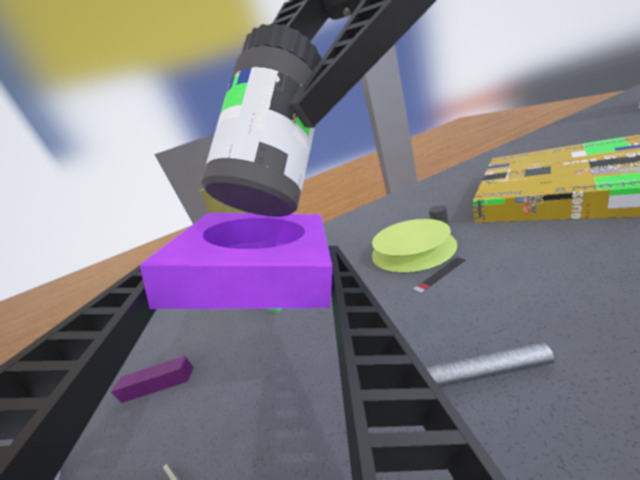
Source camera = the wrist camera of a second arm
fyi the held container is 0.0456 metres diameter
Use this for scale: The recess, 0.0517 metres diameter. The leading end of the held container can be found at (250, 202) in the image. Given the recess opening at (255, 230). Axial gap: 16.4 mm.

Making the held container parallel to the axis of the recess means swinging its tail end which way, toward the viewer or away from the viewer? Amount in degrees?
Toward, 29°
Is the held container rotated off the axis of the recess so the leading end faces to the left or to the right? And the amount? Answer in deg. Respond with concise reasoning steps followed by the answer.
Leading end at (250, 202)
50 mm back along its center line: (272, 111)
If it were straight, that would be at (242, 82)
The difference has a component of 30.8 px to the right
At about 2.21 px/mm, that's 30.8 / 2.21 = 13.9 mm
Its tail end leans asin(13.9 / 50) = 16° that way, so its leading end points to the left
Answer: Left, 16°
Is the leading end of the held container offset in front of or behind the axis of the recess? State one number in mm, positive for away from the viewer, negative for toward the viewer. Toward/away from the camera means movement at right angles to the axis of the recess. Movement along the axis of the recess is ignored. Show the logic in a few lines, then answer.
Leading end at (250, 202), recess at (255, 230)
Gap along the axis ≈ 16.4 mm
Pushed straight in, it lands at (252, 234)
Its miss has a component of 3.2 px toward the viewer
Scale that way ≈ 0.61 px/mm
Offset = 3.2 / 0.61 = 5.2 mm
Answer: -5.2
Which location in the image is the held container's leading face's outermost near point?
(256, 188)
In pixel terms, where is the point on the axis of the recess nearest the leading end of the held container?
(253, 199)
